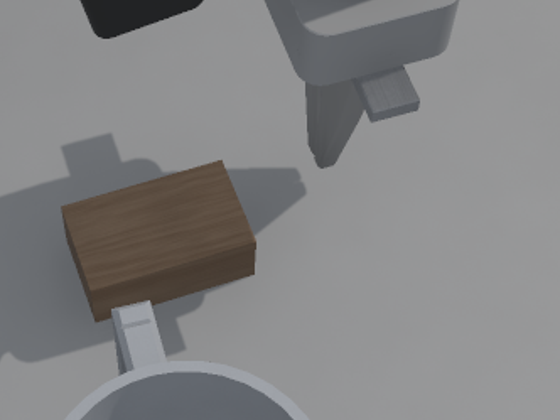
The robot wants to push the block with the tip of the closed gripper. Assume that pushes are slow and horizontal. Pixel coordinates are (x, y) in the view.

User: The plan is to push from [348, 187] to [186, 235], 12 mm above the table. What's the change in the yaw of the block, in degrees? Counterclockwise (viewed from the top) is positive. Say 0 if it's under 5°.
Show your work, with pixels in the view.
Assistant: In the view, it goes mostly left.
The center of mass is at [158, 241].
The push's line passes through the center of mass.
Pushing left, through the center of mass, slides it with almost no turn.
Answer: 0
